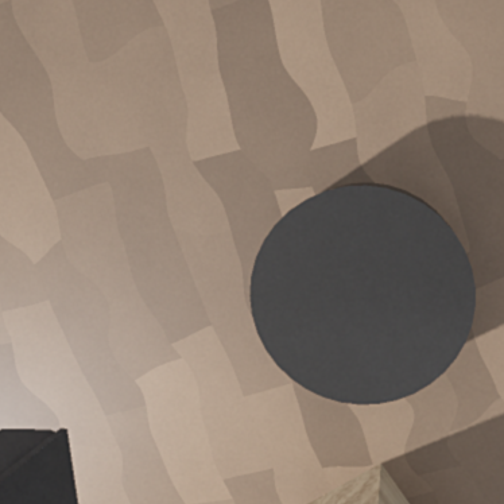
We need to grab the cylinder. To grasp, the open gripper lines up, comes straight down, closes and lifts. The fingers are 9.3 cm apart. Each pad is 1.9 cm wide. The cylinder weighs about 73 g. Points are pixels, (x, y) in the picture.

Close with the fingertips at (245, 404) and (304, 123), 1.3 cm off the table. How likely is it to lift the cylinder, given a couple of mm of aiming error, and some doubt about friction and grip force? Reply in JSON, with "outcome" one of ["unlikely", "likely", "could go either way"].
{"outcome": "could go either way"}
